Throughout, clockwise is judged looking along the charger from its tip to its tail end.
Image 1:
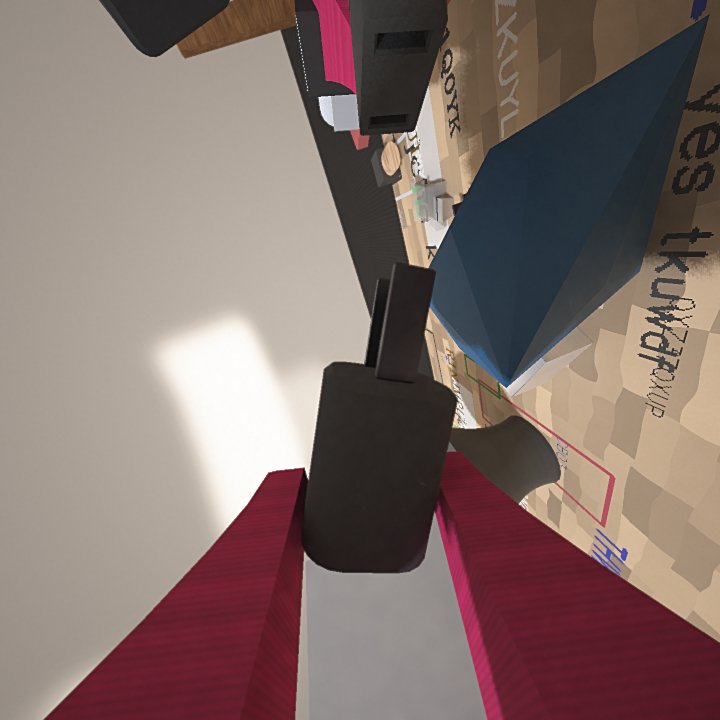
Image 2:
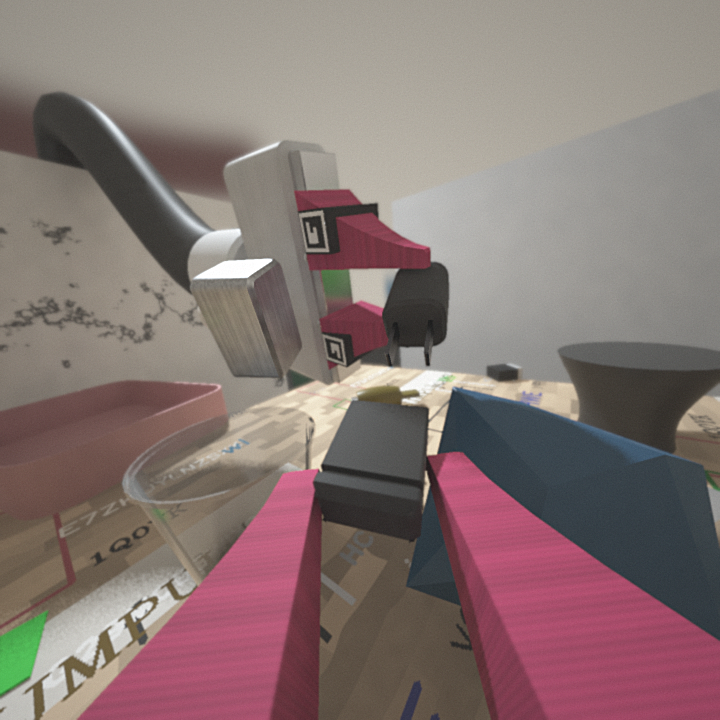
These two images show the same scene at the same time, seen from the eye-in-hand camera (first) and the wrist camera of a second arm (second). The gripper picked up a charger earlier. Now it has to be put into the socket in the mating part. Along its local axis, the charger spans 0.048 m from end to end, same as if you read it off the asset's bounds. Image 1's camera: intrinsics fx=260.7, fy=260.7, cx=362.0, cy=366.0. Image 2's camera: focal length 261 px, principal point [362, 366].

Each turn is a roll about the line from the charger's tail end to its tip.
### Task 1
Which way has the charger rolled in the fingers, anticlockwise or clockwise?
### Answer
anticlockwise
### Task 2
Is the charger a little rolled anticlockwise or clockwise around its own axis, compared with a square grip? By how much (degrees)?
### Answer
anticlockwise, 5°
